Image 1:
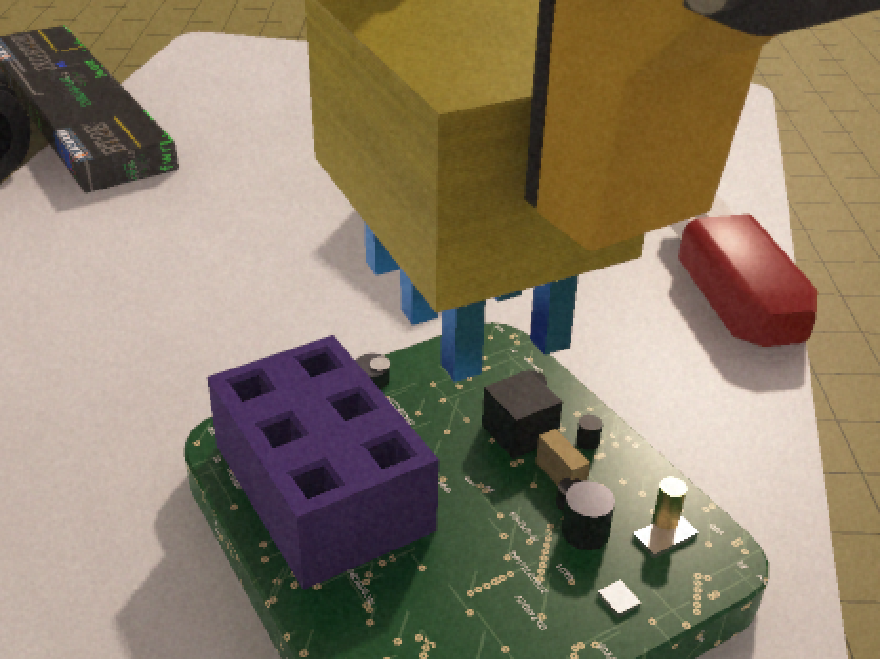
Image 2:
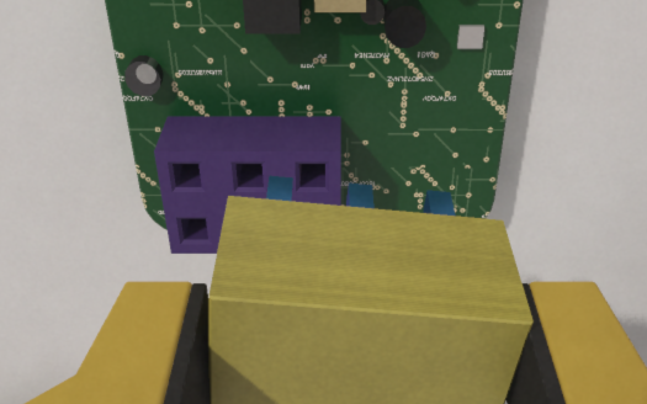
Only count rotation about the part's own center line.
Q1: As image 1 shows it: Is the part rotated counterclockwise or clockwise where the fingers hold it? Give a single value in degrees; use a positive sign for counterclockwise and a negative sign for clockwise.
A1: -6

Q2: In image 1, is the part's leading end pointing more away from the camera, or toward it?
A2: Away

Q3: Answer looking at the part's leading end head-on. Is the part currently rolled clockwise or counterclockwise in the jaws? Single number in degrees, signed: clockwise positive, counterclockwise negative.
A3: -6

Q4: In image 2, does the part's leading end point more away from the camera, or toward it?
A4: Away
